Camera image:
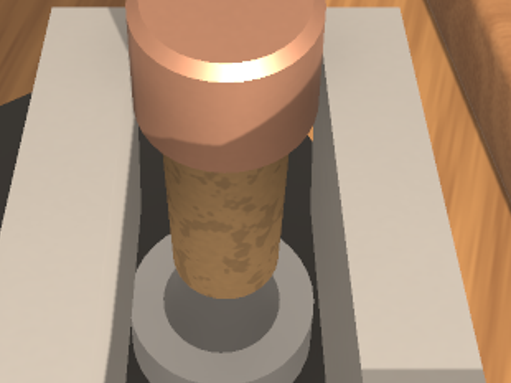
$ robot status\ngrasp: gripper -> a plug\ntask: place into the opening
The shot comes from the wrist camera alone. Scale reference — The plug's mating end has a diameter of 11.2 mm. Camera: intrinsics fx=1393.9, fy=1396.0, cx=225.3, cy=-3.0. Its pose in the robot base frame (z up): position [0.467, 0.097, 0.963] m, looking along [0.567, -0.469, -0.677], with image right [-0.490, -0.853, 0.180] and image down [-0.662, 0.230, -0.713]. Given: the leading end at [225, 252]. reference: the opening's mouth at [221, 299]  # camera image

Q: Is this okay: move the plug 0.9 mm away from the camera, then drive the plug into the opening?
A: Not yet. That move goes the wrong way. Swing the plug's tail end 2 degrees toward the camera, pivoting on its leading end. Shift the plug 0.9 mm toward the camera. Then slide it straight in.
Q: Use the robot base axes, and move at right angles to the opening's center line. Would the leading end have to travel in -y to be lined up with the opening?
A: no
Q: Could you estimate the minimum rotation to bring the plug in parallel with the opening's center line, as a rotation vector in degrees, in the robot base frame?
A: [-1, -2, 0]
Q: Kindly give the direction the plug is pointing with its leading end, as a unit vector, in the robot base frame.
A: [-0.03, -0.19, -0.98]
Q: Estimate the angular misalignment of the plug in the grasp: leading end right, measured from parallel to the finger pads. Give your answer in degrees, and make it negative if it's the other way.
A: 0
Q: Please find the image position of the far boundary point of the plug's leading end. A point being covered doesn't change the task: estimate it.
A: [226, 208]
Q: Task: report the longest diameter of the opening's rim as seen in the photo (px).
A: 116 px
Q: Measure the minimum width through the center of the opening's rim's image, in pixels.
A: 104 px
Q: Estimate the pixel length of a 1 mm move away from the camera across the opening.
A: 8.9
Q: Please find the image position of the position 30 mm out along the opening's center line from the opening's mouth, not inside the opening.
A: [222, 125]
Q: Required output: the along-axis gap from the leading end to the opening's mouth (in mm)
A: 7.6 mm
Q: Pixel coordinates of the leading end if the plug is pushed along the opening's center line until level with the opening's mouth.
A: [225, 291]
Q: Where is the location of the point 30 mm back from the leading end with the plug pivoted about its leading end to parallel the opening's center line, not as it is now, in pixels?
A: [227, 61]
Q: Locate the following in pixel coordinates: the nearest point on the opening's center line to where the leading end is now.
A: [221, 260]
